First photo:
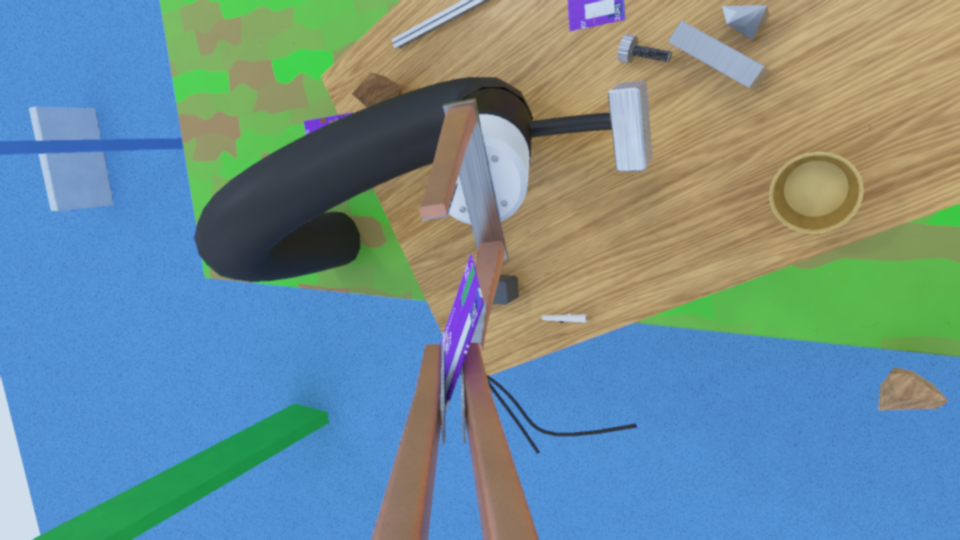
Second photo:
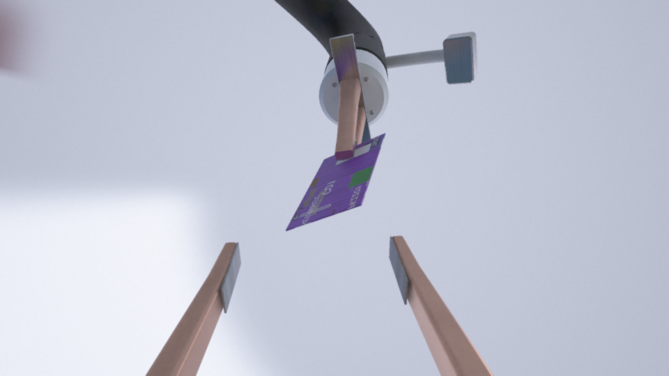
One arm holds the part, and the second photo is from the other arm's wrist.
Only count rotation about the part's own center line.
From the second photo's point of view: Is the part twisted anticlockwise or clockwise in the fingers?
Anticlockwise
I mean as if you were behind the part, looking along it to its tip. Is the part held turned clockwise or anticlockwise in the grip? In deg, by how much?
20.1° clockwise
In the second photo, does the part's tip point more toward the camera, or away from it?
Toward
